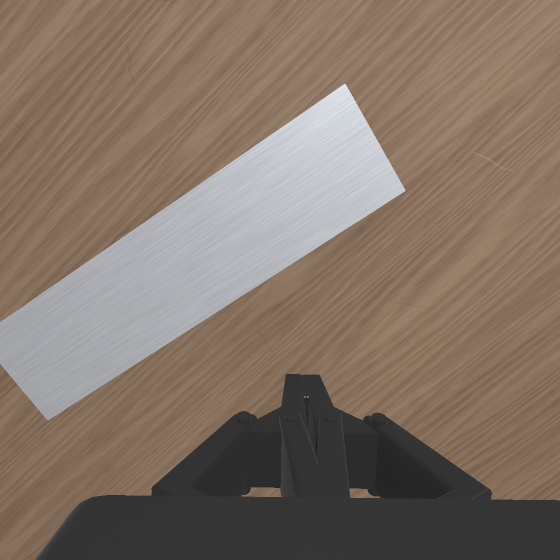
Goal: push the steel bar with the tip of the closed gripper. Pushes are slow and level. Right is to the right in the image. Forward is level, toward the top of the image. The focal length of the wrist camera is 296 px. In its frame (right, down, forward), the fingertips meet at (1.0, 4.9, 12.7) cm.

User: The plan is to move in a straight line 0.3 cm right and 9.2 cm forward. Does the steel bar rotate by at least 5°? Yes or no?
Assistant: Yes

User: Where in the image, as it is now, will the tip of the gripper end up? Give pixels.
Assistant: (313, 172)

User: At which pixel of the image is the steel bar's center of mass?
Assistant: (194, 263)

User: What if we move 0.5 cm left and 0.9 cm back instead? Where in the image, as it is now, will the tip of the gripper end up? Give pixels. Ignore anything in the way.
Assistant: (289, 414)

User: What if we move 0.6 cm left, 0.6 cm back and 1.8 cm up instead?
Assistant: (288, 434)
